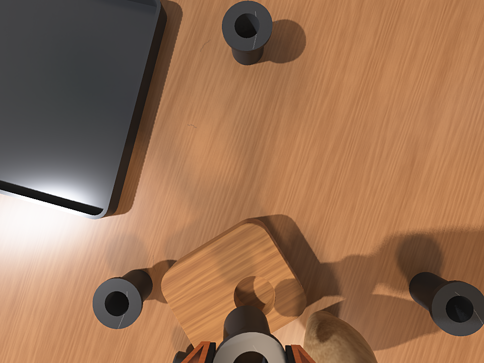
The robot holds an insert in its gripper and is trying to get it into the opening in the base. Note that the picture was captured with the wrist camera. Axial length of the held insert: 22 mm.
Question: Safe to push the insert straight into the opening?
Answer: Not yet. Tilt the insert's back end 6 degrees left and 3 degrees to the near side, pivoting on its leading end. Move the insert 4 mm right and 3 mm to the near side. Then push it straight in.
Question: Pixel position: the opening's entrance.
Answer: x=254, y=297
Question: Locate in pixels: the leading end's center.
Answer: x=245, y=327
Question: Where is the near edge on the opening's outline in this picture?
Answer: x=254, y=276
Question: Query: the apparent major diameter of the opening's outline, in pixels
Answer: 43
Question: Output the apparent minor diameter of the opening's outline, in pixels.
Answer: 41
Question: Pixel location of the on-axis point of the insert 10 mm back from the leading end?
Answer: x=247, y=344
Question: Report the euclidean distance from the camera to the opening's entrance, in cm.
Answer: 14.1 cm
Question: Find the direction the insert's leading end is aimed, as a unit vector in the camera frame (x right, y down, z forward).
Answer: [-0.06, -0.04, 1.00]
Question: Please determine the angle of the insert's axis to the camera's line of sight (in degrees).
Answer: 37
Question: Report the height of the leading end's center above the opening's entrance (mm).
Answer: 22
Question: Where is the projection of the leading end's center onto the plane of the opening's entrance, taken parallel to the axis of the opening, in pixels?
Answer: x=246, y=301
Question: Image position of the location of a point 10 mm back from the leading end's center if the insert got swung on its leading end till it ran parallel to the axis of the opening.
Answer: x=245, y=342
